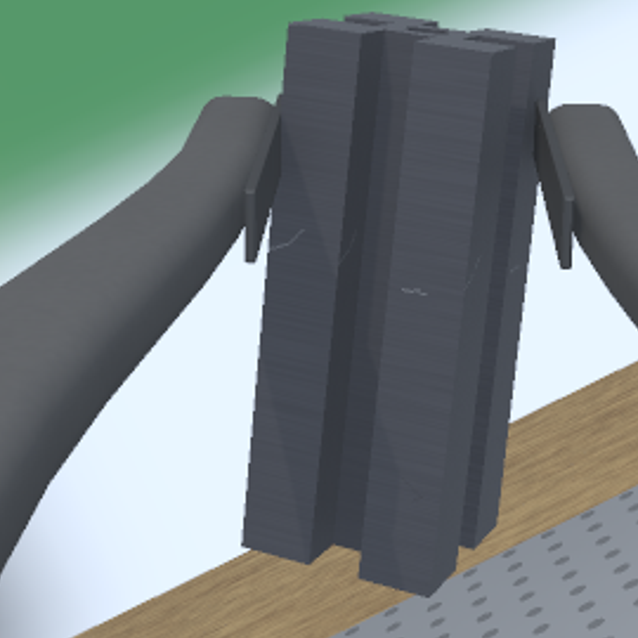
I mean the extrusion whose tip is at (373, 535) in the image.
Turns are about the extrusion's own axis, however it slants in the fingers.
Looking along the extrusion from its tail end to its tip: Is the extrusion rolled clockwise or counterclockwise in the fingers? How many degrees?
22 degrees clockwise
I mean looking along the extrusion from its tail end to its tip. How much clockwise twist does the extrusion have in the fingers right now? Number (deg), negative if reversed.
22
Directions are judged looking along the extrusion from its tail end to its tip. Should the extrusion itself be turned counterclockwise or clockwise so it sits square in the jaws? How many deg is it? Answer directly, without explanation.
22 degrees counterclockwise
